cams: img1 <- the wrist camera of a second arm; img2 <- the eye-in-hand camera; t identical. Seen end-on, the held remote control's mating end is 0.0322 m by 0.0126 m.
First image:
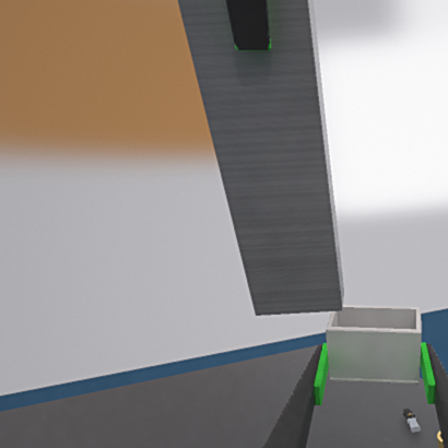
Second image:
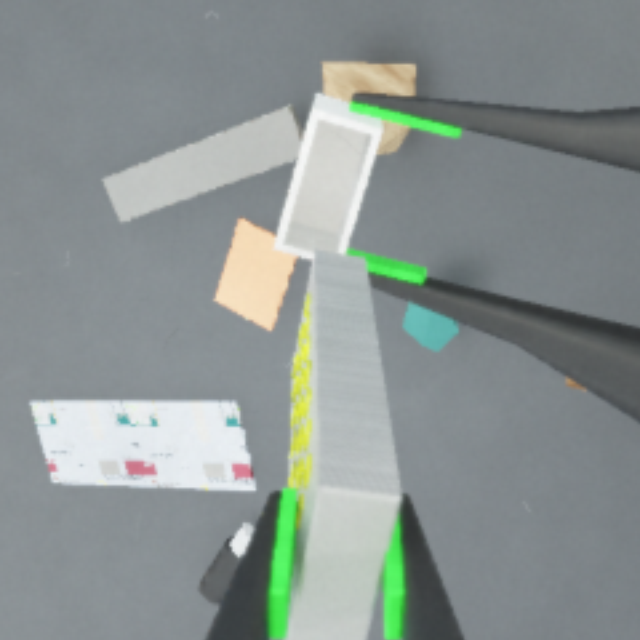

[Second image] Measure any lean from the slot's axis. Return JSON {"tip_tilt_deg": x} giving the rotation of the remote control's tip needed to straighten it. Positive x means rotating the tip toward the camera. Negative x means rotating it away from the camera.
{"tip_tilt_deg": -3}

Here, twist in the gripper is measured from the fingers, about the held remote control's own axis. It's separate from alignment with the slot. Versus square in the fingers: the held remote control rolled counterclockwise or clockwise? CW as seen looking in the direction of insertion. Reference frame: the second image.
clockwise

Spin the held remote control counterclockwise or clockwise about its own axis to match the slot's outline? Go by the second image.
clockwise

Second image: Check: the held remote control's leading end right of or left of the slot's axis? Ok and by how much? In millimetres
3 mm right

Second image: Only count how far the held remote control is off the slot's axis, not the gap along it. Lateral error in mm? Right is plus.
3 mm

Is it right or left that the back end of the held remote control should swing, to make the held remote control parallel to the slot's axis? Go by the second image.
left

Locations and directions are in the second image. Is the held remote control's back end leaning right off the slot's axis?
yes

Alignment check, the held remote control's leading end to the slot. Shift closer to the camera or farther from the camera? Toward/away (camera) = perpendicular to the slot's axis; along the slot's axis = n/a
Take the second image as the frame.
closer

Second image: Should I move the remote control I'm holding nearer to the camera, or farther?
I should move it nearer.
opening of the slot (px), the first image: (374, 317)
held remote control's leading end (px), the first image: (301, 304)
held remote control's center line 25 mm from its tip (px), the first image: (291, 246)
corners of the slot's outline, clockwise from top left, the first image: (336, 306), (416, 309), (416, 329), (331, 326)
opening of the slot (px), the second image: (327, 190)
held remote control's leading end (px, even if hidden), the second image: (328, 311)
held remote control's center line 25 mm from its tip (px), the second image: (330, 354)
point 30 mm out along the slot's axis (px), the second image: (323, 222)
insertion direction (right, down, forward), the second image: [-0.04, -0.35, 0.94]
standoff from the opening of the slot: 11 mm
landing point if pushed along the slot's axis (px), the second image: (329, 297)
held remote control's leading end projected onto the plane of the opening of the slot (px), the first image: (304, 327)
